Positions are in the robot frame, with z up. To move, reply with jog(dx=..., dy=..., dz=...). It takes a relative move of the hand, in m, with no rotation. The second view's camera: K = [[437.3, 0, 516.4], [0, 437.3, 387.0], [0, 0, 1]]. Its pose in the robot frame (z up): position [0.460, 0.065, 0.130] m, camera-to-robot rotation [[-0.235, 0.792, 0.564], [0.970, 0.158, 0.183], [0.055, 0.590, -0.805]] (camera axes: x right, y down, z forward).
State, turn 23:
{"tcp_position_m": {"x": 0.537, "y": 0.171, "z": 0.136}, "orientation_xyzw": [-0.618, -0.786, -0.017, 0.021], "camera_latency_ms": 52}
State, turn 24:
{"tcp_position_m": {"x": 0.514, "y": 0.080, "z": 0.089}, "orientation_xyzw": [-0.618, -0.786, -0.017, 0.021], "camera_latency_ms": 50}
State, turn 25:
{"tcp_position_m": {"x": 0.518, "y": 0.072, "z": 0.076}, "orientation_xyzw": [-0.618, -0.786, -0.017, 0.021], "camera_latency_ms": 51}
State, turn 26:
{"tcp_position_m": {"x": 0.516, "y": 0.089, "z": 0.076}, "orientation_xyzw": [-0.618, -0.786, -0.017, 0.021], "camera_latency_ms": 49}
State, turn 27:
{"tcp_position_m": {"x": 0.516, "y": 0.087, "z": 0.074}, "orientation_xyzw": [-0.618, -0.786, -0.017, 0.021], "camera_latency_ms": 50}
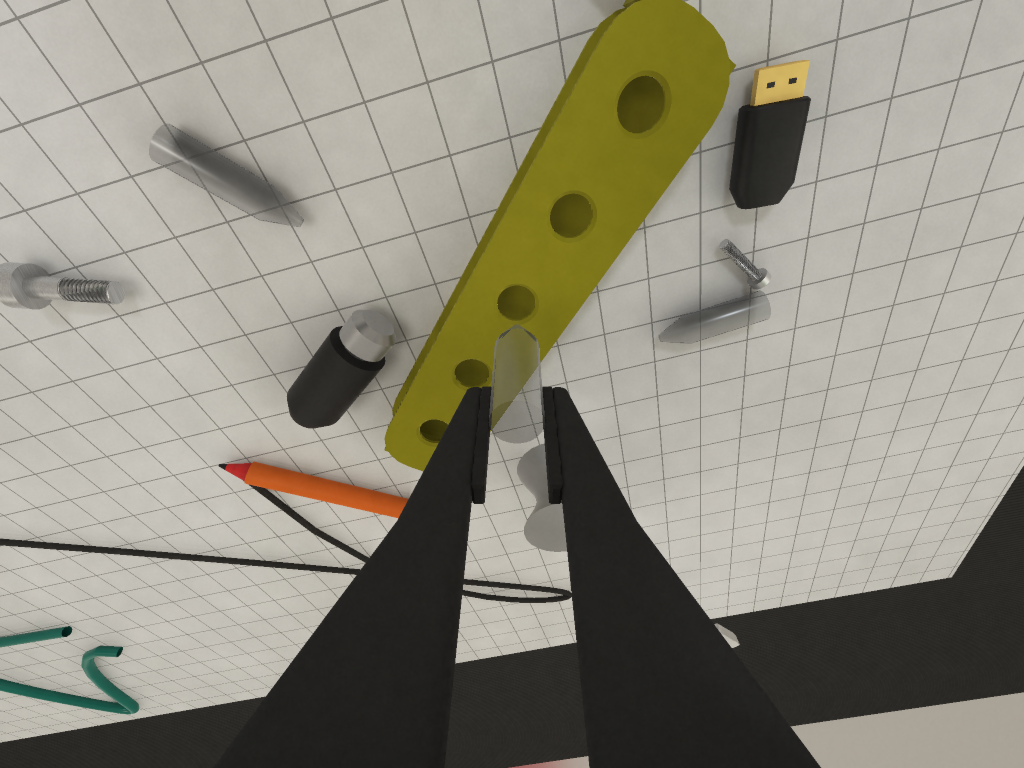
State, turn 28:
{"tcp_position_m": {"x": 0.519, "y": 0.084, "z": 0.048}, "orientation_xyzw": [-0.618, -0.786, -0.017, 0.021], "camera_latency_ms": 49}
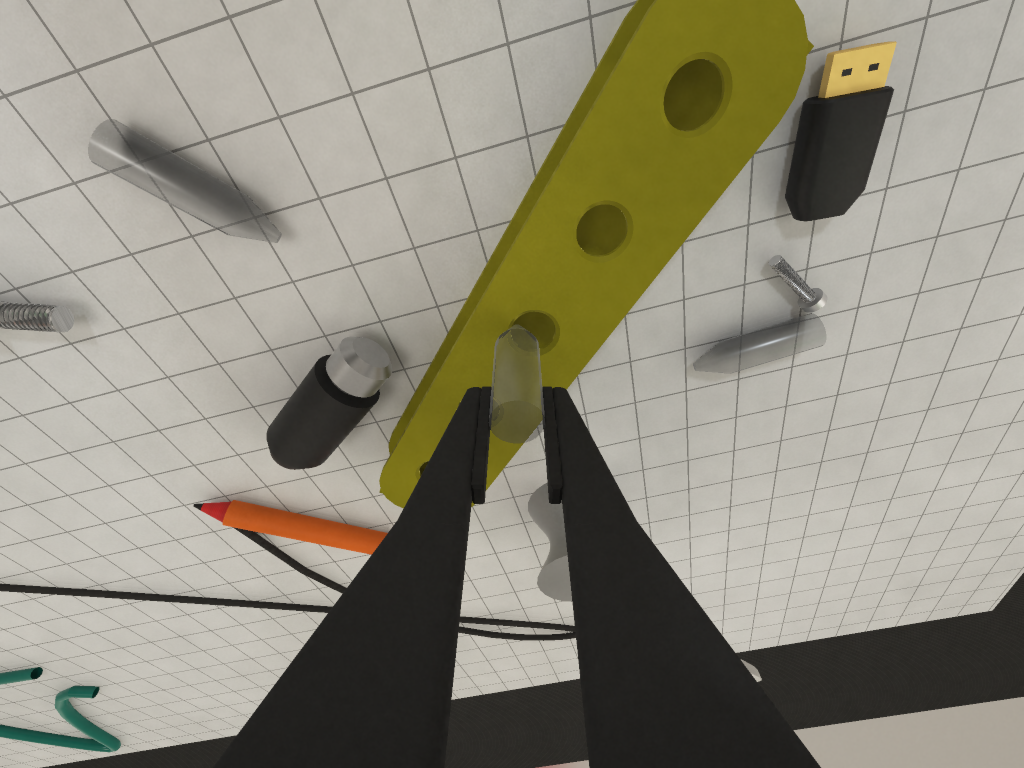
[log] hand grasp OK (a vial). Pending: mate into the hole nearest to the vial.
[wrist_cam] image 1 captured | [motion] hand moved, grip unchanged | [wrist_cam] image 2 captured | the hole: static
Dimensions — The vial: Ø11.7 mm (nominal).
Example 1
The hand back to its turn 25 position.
jog(dx=-0.001, dy=-0.012, dz=0.028)
